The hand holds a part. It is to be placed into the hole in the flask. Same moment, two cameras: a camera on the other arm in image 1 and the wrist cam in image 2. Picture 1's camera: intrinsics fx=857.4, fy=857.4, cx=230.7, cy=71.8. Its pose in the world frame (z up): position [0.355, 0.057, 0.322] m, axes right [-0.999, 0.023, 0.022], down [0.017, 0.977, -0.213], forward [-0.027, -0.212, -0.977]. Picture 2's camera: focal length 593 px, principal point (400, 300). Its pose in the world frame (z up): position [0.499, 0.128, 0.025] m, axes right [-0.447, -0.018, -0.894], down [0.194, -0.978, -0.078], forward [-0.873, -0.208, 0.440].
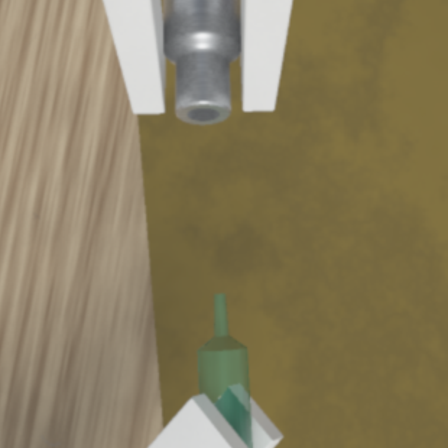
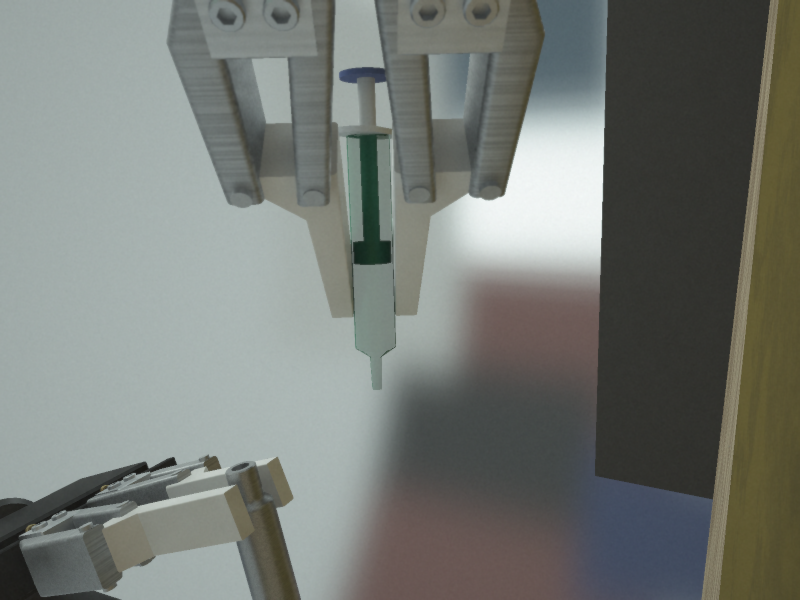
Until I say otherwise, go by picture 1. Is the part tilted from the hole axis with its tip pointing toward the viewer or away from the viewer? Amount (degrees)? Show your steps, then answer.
If it were straight, the part would be seen about 78° from end-on
It's seen about 91° from end-on
Its rear end leans 91 - 78 = 13° away from the viewer, so its tip points toward the viewer
Answer: Toward, 13°

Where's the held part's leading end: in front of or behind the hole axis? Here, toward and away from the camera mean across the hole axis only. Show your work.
Picture 1: tip at (219, 293), hole at (203, 114)
Picture 2: tip at (377, 388), hole at (240, 466)
Let g be the gap along the axis, d the offset away from picture 1's camera, and s the offset to the right in picture 1
s ≈ 2.8 mm
In picture 1 it looks 43.7 mm out along the axis: 0.92 g + 0.4 d = 43.7
In picture 2 it looks 42.9 mm across the axis (right is positive): 0.68 d + 0.73 s = 42.9
Solving: g = 21.4 mm, d = 60.1 mm
Answer: Behind

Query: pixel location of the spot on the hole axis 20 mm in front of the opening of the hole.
(204, 215)

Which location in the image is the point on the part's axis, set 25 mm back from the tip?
(225, 402)

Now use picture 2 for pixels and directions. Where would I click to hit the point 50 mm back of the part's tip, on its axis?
(371, 218)

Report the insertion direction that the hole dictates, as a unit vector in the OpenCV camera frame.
[0.24, 0.97, 0.09]

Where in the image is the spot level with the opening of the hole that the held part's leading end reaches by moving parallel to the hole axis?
(394, 456)

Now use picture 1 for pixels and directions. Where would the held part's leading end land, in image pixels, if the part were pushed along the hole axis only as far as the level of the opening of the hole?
(217, 208)
